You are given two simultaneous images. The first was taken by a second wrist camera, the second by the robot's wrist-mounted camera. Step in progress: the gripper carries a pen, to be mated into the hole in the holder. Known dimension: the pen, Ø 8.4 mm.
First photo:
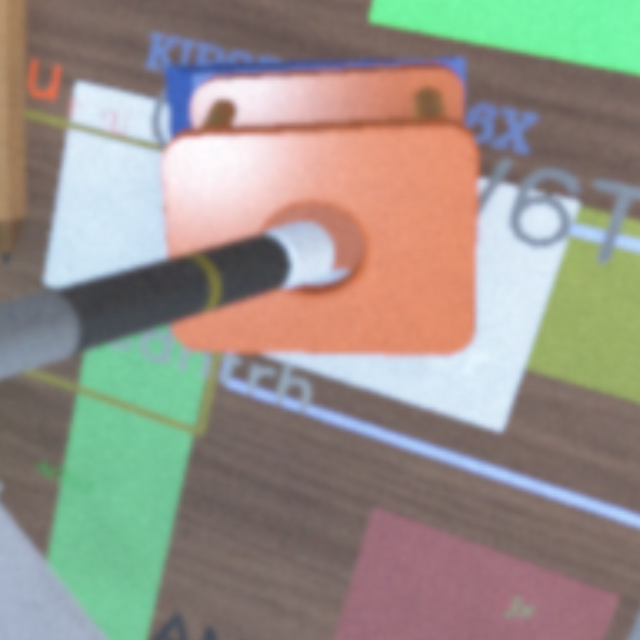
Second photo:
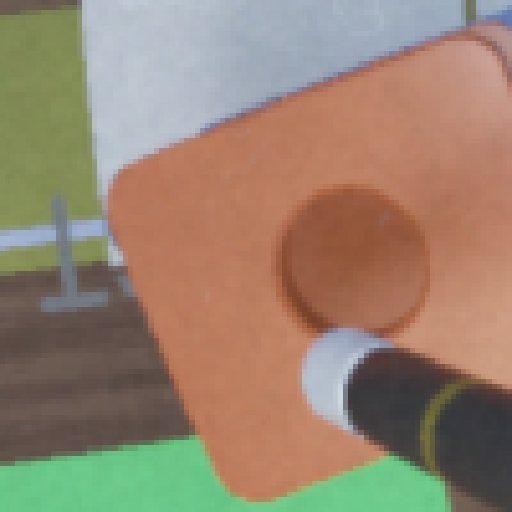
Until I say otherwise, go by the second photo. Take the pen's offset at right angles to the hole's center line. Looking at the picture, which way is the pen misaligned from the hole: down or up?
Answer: Down
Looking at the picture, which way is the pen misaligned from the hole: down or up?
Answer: Down
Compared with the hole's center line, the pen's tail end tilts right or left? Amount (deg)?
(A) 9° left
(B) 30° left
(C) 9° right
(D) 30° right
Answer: D
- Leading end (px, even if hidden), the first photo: x=310, y=249
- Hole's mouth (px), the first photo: x=312, y=250
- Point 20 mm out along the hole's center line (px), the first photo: x=305, y=295
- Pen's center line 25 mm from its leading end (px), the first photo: x=201, y=281
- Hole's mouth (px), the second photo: x=350, y=268
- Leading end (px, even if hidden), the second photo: x=342, y=373
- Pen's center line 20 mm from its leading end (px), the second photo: x=433, y=417
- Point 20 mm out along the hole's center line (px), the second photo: x=316, y=313
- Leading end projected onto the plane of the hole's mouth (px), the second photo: x=367, y=327
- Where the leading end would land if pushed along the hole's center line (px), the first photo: x=315, y=212
